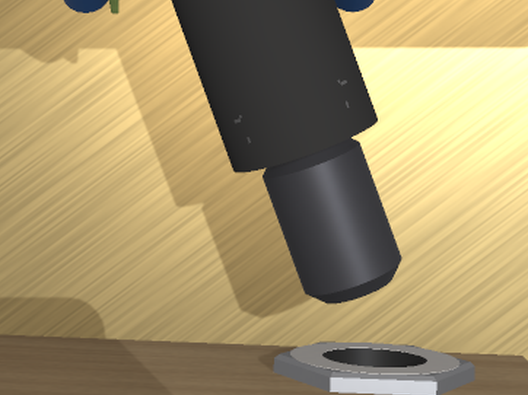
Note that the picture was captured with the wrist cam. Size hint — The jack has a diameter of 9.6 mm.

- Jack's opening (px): [374, 357]
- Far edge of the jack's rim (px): [374, 348]
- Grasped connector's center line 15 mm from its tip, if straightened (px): [363, 123]
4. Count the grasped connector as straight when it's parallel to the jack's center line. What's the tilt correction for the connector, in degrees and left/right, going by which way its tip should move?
22° left
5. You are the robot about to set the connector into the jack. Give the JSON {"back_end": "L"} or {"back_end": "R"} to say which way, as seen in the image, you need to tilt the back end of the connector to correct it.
{"back_end": "R"}
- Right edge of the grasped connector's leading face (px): [392, 278]
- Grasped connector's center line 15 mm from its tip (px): [301, 134]
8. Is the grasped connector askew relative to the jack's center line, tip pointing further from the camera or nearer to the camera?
Further
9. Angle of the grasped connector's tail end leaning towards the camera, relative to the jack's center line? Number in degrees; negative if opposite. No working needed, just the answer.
6
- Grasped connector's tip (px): [358, 289]
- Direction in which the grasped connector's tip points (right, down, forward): [0.34, 0.94, 0.00]
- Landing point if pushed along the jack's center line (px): [356, 361]
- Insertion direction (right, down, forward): [-0.04, 1.00, -0.06]
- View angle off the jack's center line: 80 deg
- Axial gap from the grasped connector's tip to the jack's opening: 6.5 mm
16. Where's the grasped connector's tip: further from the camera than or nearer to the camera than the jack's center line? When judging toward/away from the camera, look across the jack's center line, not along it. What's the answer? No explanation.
Nearer
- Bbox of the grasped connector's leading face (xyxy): [324, 275, 392, 303]
